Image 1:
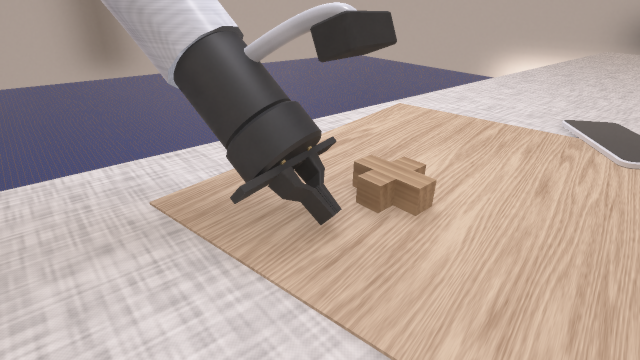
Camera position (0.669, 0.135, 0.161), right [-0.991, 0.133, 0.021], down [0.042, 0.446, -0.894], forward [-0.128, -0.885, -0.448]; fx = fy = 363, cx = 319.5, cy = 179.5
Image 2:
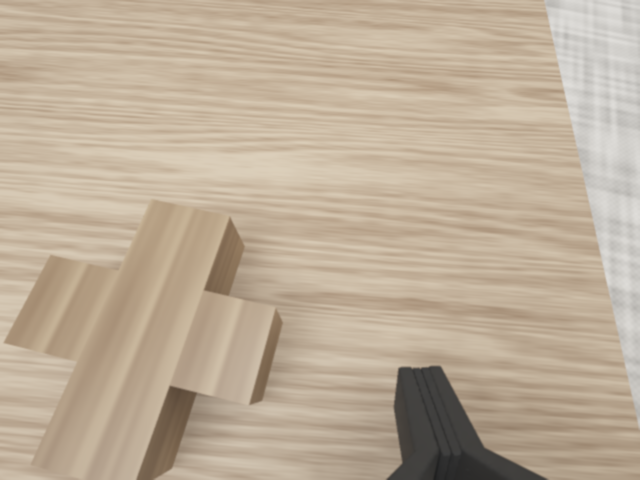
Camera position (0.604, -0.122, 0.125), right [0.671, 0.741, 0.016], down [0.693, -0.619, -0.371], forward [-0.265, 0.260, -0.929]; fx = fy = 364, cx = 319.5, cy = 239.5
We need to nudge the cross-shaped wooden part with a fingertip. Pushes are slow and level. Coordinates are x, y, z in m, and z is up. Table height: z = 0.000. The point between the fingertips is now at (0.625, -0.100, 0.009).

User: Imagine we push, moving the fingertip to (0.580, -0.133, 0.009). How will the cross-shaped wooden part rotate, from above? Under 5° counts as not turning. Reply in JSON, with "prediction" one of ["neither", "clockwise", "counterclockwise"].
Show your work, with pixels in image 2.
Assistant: The push goes from (416, 388) to (235, 348).
In image 2, it goes mostly left.
The center of mass is at (161, 331). Projected to the push's height, it's at (166, 333).
The push's line passes through the center of mass.
Pushing left, through the center of mass, slides it with almost no turn.
Answer: {"prediction": "neither"}

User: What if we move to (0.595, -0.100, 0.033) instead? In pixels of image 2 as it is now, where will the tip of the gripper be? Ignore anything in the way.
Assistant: (355, 296)

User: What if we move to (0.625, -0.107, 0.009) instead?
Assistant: (401, 403)

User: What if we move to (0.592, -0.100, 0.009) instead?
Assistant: (339, 304)

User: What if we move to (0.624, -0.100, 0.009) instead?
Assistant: (413, 384)
